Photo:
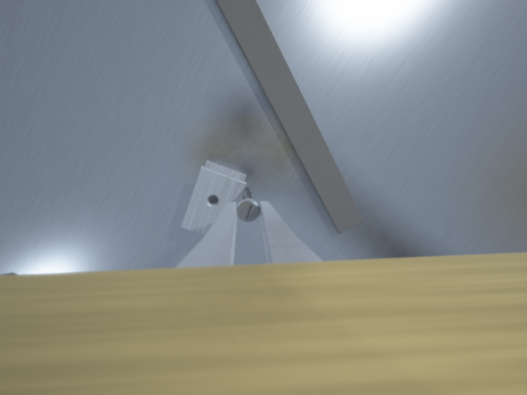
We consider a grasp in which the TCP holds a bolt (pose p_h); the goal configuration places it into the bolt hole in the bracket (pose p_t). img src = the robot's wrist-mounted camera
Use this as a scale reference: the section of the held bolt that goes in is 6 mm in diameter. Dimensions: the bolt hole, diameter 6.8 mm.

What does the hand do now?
Shift the bolt 20.3 mm left and 10.4 mm farther from the camera. Then push it straight in.
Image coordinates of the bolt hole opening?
(212, 200)
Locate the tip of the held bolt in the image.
(247, 191)
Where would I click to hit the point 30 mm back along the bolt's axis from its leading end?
(248, 206)
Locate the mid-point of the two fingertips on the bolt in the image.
(248, 208)
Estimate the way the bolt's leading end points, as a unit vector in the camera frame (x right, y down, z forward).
[-0.06, -0.27, 0.96]
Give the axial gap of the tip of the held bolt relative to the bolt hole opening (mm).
2.0 mm
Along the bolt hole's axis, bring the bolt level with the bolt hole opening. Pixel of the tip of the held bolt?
(247, 190)
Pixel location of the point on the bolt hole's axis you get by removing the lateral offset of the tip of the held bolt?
(212, 201)
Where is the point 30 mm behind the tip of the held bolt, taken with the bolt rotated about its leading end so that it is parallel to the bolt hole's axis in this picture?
(248, 206)
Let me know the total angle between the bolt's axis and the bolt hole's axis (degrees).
0.0°
